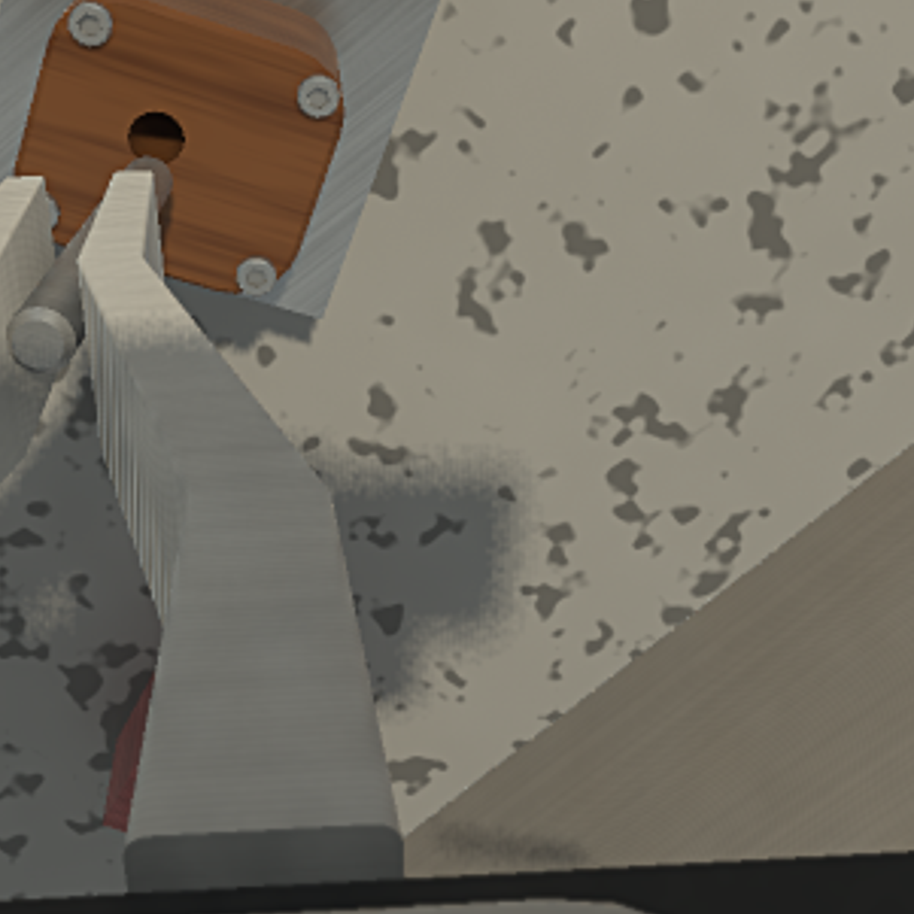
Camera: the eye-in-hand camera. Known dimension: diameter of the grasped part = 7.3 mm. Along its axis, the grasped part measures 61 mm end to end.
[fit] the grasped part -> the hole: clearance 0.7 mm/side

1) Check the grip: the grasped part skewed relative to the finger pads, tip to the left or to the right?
right

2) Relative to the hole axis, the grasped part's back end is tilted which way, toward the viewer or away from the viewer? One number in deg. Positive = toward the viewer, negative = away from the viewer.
2

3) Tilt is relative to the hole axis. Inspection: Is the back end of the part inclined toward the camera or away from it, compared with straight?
The back end is inclined 2° toward the camera.

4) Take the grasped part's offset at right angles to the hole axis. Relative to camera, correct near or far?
Near

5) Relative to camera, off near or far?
Far

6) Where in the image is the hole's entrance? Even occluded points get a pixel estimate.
(156, 138)

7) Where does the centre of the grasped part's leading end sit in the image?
(149, 179)

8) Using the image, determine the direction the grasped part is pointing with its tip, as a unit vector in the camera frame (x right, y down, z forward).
[0.03, -0.29, 0.96]

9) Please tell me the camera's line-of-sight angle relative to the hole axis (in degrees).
19°

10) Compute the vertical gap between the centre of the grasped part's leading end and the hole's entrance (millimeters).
10 mm

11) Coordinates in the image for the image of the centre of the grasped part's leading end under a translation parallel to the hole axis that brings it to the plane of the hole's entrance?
(156, 156)

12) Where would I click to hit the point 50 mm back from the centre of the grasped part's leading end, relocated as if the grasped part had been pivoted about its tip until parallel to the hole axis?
(100, 334)
